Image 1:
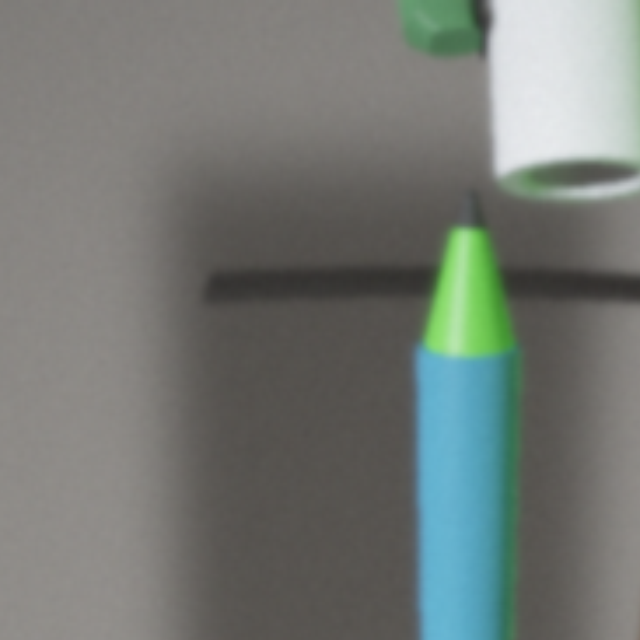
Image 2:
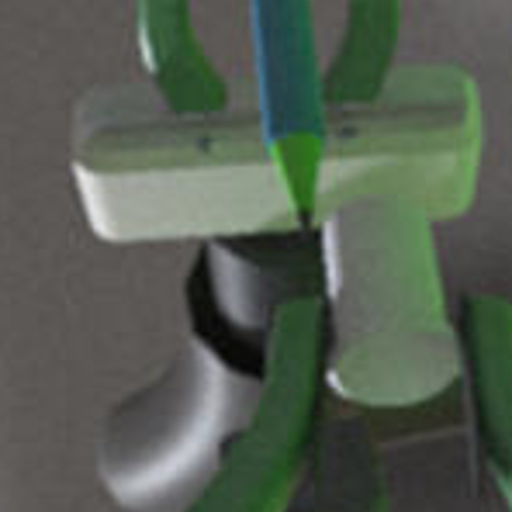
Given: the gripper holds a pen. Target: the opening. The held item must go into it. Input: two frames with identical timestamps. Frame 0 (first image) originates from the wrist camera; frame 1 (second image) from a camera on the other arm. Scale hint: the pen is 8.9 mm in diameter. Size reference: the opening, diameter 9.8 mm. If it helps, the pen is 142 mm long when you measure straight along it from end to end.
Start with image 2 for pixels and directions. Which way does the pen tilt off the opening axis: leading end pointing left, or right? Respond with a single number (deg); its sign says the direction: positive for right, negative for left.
0

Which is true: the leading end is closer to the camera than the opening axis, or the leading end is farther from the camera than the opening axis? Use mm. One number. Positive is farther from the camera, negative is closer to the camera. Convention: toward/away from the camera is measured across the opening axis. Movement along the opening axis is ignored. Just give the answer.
0.7

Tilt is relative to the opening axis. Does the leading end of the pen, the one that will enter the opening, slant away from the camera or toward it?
away

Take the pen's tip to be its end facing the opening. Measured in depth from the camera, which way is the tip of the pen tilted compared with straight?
Away from the camera
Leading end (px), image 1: (471, 189)
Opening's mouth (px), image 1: (582, 179)
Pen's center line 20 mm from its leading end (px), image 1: (469, 408)
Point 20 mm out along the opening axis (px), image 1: (592, 403)
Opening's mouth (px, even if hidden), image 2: (376, 230)
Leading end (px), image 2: (307, 235)
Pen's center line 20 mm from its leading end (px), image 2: (292, 108)
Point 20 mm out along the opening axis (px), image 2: (362, 134)
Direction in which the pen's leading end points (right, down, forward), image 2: [0.14, 0.93, -0.34]
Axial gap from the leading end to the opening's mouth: 1.2 mm
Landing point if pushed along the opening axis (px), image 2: (307, 242)
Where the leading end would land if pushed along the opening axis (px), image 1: (470, 176)
